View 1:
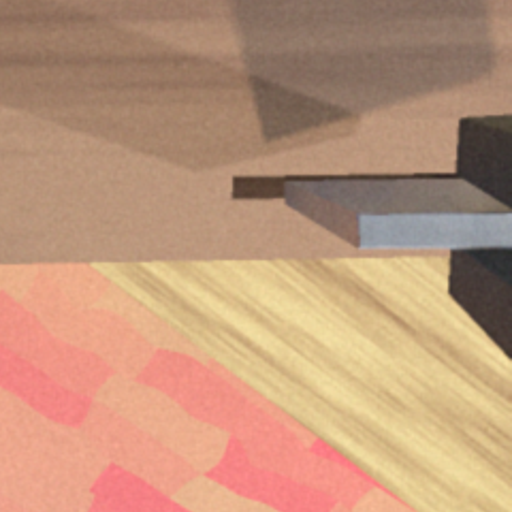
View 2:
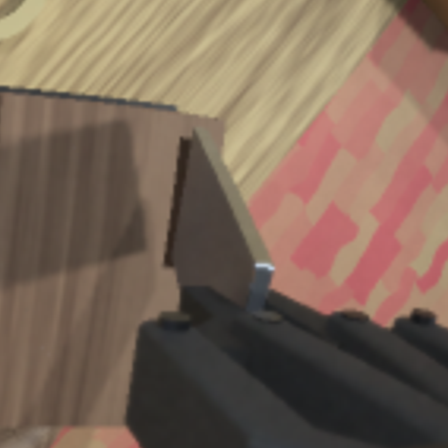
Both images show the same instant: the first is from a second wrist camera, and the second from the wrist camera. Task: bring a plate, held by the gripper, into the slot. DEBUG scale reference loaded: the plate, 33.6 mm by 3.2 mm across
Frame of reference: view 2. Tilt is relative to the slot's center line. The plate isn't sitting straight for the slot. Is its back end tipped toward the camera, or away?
Toward

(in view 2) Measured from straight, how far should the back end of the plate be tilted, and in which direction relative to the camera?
11.1°, away from the camera

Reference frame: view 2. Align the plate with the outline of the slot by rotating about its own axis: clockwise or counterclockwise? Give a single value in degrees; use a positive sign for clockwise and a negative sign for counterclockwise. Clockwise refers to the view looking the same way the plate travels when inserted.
2.5

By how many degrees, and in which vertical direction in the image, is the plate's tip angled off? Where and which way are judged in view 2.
18.2° up

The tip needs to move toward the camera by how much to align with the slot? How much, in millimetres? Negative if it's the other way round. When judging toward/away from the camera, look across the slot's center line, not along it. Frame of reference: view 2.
-3.8

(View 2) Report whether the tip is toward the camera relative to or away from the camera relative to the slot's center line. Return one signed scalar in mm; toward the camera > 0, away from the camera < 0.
3.8
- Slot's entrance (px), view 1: (348, 186)
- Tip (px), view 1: (413, 191)
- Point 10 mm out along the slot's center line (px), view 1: (376, 208)
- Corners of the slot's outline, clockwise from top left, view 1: (233, 176), (464, 172), (462, 195), (231, 199)
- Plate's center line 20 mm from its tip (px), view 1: (444, 199)
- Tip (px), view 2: (189, 193)
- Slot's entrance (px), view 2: (177, 204)
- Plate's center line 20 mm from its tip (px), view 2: (201, 229)
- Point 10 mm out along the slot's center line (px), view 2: (194, 211)
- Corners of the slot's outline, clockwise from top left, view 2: (179, 137), (192, 138), (174, 269), (162, 268)
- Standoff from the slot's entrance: 11.4 mm
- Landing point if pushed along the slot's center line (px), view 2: (170, 186)
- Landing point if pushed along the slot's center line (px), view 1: (378, 166)

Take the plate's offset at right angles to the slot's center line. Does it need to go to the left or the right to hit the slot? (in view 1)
left

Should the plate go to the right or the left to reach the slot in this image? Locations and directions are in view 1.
The left

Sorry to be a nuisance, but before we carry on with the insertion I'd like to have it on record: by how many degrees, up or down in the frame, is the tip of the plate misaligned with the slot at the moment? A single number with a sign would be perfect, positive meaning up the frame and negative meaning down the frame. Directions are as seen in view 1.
-14.7°
